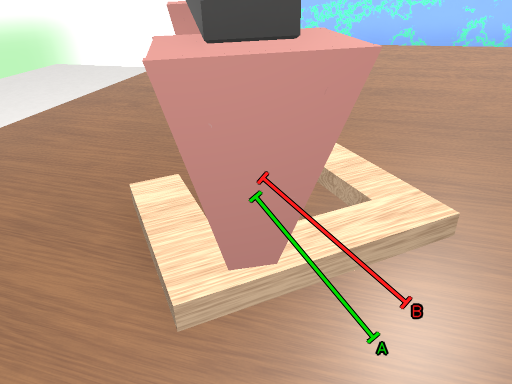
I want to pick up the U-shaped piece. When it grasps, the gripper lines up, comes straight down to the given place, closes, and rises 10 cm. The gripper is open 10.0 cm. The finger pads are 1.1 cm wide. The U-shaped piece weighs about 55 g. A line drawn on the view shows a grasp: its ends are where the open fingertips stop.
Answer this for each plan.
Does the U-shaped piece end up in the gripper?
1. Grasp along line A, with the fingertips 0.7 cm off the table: Yes
